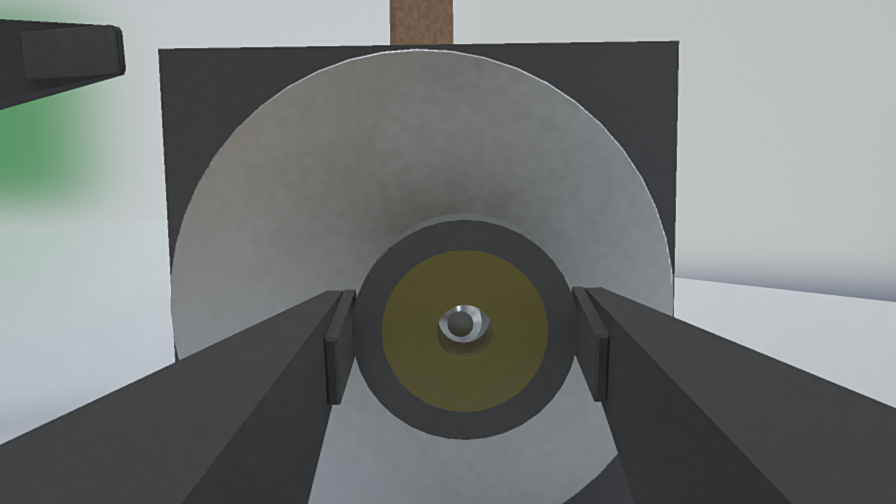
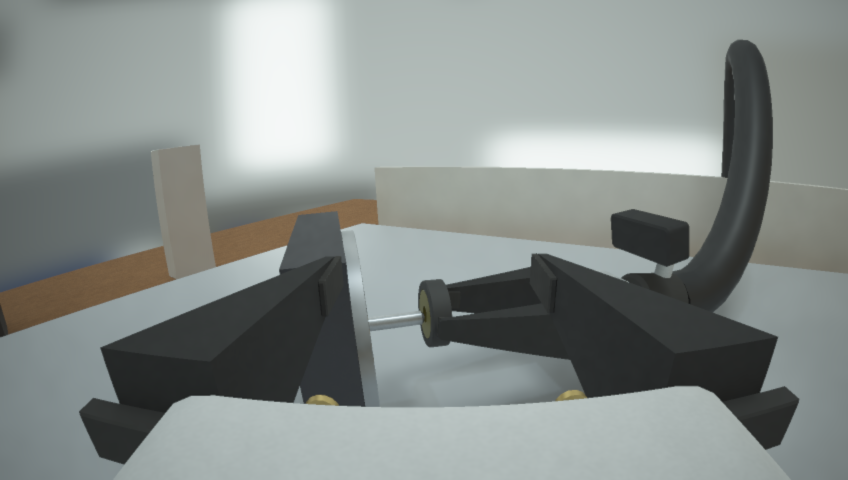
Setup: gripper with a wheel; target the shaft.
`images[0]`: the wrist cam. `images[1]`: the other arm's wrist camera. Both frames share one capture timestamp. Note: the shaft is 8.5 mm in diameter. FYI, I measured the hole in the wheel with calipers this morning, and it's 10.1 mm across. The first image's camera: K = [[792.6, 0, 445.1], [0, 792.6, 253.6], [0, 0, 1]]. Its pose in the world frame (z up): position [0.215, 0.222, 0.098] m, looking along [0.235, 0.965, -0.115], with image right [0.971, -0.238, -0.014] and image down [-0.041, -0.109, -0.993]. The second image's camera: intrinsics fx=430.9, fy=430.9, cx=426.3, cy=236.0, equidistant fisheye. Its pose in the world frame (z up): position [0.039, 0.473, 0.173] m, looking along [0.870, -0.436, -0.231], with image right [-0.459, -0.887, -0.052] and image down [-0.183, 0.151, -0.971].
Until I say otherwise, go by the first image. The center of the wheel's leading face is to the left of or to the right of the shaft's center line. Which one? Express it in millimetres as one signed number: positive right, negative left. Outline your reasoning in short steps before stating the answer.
Leading end at (463, 317), shaft at (460, 324)
Gap along the axis ≈ 1.0 mm
Pushed straight on, it lands at (463, 316)
Its miss has a component of 3.3 px right
Scale that way ≈ 5.09 px/mm
Offset = 3.3 / 5.09 = 0.6 mm
Answer: 0.6

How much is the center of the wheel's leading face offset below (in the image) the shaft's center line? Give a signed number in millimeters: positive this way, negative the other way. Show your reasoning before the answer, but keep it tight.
Leading end at (463, 317), shaft at (460, 324)
Gap along the axis ≈ 1.0 mm
Pushed straight on, it lands at (463, 316)
Its miss has a component of 7.7 px toward the top of the picture
Scale that way ≈ 5.01 px/mm
Offset = 7.7 / 5.01 = 1.5 mm
Answer: -1.5

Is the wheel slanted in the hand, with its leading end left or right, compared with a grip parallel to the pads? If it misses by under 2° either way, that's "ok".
ok

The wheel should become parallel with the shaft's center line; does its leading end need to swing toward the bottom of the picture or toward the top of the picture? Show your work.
Leading end at (463, 317)
10 mm back along its center line: (464, 330)
If it were straight, that would be at (464, 328)
The difference has a component of 2.3 px toward the bottom of the picture
At about 5.38 px/mm, that's 2.3 / 5.38 = 0.4 mm
Its tail end leans asin(0.4 / 10) = 2° that way, so its leading end points toward the top of the picture
Answer: down

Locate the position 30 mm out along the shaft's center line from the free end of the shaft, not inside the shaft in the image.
(462, 362)

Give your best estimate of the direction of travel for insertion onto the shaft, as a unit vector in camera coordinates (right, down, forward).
[0.01, -0.12, 0.99]

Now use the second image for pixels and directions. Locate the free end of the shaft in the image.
(423, 317)

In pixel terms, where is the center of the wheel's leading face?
(424, 314)

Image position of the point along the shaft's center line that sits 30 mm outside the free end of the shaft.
(470, 310)

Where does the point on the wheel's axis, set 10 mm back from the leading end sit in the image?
(440, 312)

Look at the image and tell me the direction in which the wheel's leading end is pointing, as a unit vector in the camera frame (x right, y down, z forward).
[-0.97, 0.06, -0.22]

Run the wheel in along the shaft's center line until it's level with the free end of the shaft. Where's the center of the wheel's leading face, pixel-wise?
(423, 314)
